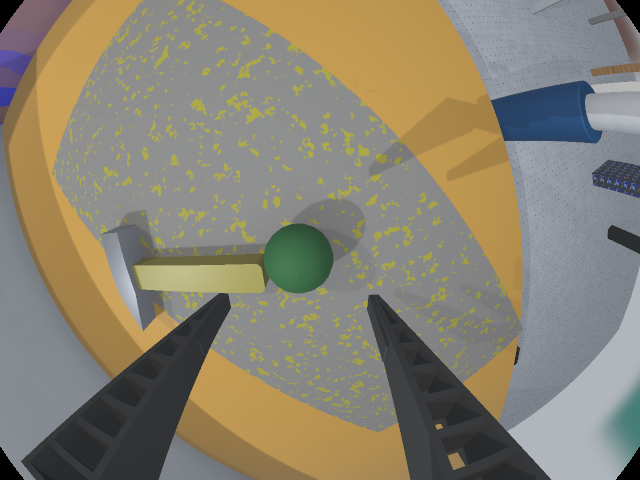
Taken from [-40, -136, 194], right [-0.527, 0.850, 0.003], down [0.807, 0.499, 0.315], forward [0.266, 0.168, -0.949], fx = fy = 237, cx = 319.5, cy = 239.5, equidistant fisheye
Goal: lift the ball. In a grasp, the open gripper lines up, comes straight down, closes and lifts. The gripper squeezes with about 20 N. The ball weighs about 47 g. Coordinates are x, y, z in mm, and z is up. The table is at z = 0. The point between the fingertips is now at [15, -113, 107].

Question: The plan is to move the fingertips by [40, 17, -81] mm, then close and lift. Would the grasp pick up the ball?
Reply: No

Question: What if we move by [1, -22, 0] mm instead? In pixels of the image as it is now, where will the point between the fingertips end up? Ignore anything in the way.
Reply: [250, 280]

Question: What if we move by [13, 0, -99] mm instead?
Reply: [299, 247]

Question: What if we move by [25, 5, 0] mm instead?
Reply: [281, 342]

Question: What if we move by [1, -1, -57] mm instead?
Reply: [302, 255]

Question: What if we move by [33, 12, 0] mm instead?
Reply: [285, 356]

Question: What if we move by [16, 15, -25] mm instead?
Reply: [309, 310]

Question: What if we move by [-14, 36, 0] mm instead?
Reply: [380, 315]

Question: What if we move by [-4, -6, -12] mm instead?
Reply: [292, 277]
